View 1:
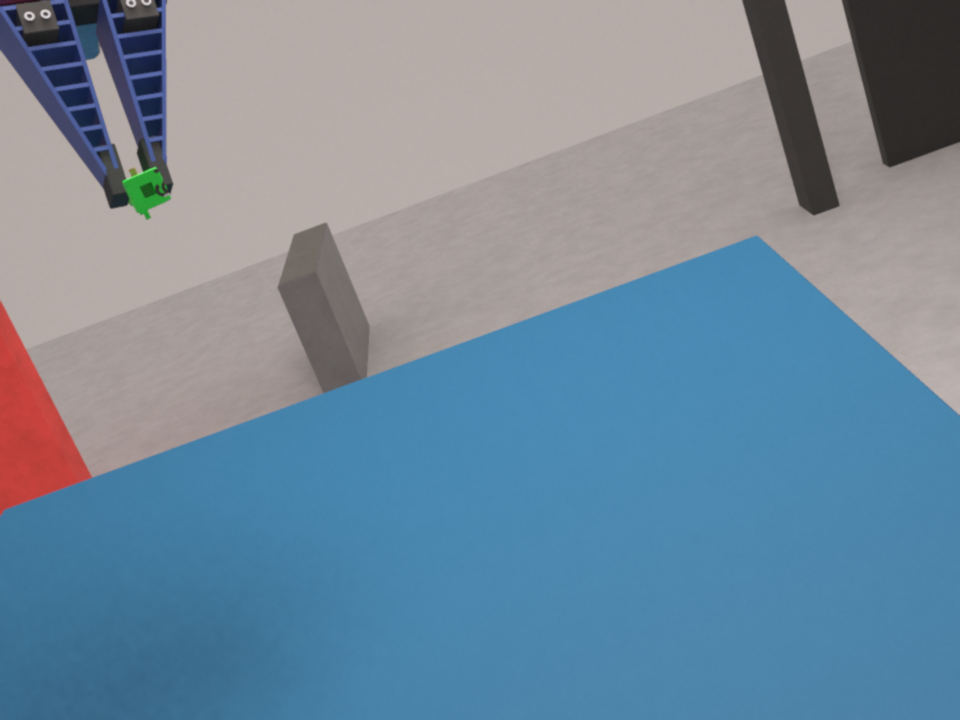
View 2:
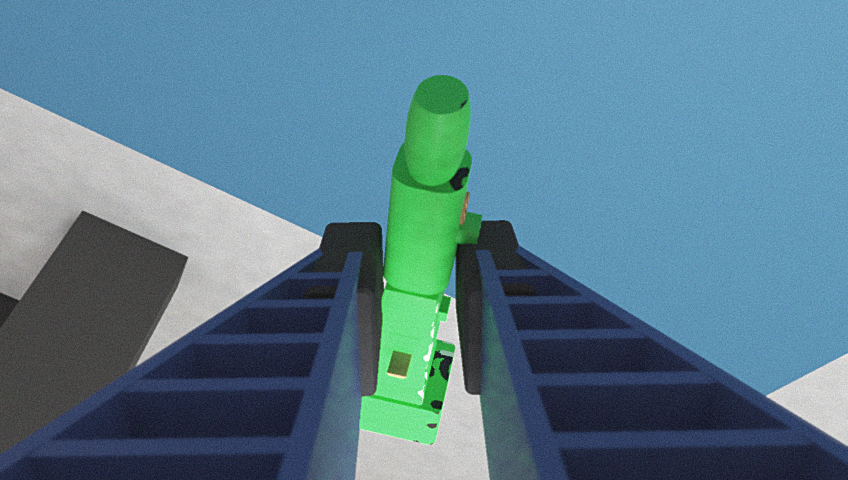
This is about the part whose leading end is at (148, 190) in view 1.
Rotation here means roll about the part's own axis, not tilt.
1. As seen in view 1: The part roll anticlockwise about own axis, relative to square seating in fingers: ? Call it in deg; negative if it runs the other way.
12
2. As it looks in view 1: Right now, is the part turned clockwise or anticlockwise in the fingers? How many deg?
12° anticlockwise
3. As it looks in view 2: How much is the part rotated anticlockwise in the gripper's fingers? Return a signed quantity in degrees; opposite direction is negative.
-12
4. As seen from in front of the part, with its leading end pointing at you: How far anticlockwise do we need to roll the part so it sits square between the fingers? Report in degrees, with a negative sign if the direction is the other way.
-12
